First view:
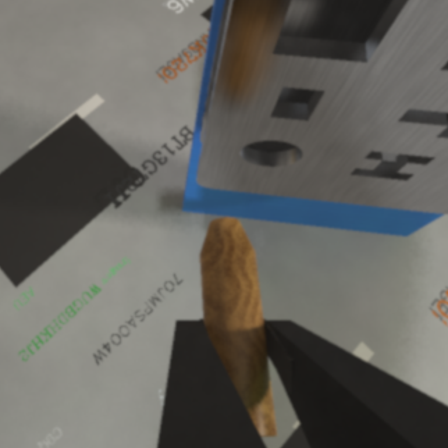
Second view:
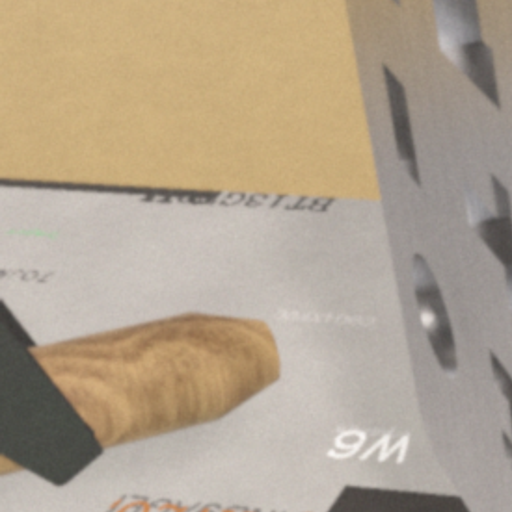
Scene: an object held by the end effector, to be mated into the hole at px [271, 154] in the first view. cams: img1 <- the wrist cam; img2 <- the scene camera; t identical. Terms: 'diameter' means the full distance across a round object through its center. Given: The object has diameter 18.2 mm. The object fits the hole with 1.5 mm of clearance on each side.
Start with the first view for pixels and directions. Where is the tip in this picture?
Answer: [224, 223]
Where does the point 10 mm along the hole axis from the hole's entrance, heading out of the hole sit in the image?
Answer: [270, 180]
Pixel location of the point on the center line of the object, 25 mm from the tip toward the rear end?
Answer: [231, 297]
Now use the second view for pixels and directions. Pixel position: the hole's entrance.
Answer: [434, 315]
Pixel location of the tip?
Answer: [268, 350]
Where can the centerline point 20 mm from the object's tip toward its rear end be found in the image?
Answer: [147, 379]
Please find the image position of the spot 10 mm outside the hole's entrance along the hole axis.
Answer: [374, 332]
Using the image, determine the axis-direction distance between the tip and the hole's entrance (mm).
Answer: 25.0
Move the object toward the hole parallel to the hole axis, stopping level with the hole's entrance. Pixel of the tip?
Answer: [413, 309]
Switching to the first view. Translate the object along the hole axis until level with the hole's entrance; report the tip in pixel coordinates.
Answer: [228, 157]
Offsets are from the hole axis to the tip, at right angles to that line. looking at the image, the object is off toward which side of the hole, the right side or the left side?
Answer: the left side
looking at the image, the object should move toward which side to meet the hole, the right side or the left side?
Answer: the right side
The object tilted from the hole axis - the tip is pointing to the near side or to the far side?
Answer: Far side
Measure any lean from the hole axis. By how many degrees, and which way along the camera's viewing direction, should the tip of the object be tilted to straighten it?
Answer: 5° toward the camera
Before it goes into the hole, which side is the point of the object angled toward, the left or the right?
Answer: It's angled toward the left.
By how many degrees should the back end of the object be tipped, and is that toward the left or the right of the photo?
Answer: 8°, toward the left.
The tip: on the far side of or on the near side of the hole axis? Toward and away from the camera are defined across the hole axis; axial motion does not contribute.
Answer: Far side
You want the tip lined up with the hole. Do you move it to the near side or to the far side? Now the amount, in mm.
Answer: 3.9 mm to the near side
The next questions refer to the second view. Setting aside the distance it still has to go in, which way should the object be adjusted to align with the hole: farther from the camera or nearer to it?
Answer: Nearer
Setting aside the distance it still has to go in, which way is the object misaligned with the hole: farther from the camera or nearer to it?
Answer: Farther
